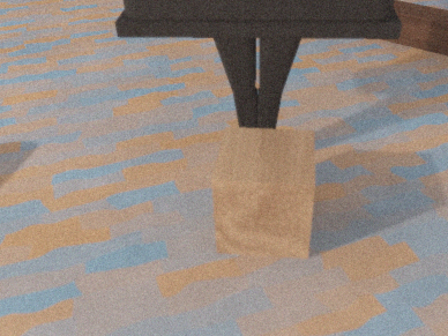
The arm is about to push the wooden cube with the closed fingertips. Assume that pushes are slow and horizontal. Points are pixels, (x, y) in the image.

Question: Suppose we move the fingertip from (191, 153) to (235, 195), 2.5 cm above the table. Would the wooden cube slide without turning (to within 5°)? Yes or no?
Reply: No
